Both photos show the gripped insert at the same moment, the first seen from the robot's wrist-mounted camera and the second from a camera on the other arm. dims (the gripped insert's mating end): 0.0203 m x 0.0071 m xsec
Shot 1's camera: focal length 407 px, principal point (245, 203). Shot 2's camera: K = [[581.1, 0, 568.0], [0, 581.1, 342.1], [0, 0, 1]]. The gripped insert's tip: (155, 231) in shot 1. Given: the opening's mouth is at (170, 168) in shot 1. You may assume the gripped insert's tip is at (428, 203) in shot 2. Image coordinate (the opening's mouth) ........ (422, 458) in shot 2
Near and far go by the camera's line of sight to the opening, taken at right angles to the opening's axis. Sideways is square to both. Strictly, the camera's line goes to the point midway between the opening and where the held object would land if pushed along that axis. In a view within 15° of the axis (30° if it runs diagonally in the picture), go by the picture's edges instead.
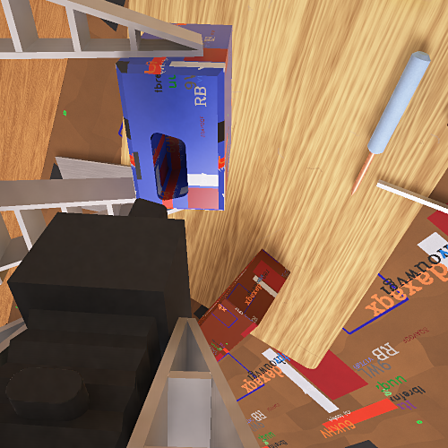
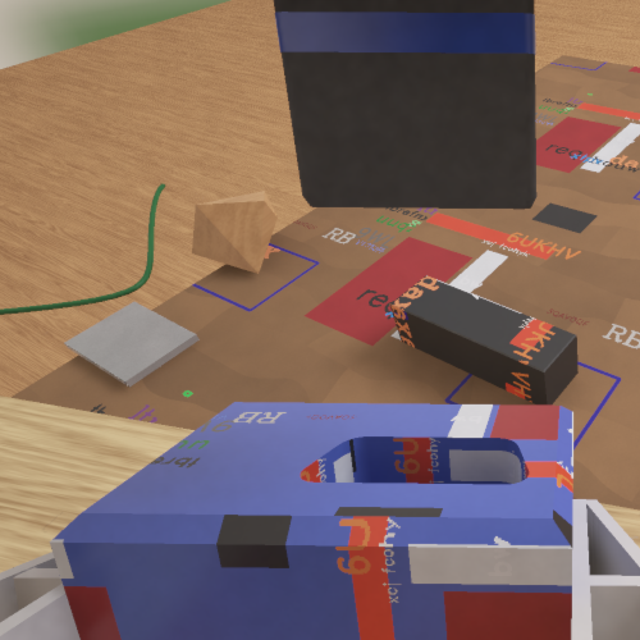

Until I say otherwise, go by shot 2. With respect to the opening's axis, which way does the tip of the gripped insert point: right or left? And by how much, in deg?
Right, 0.5°

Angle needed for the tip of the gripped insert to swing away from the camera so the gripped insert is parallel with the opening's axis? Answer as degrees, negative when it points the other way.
-2.4

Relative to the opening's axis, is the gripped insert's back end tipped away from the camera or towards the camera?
Towards

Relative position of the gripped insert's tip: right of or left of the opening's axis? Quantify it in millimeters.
Right, 2.3 mm

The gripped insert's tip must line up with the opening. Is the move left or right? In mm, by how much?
Left, 2.3 mm
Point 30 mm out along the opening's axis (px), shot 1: (149, 234)
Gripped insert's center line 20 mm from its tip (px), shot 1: (132, 293)
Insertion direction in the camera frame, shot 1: [0.01, -0.58, 0.82]
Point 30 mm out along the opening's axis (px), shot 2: (397, 157)
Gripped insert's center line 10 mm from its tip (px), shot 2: (419, 84)
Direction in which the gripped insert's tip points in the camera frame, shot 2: [-0.01, 0.94, 0.35]
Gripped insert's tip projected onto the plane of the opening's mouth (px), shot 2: (445, 456)
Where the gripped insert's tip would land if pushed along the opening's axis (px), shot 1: (172, 175)
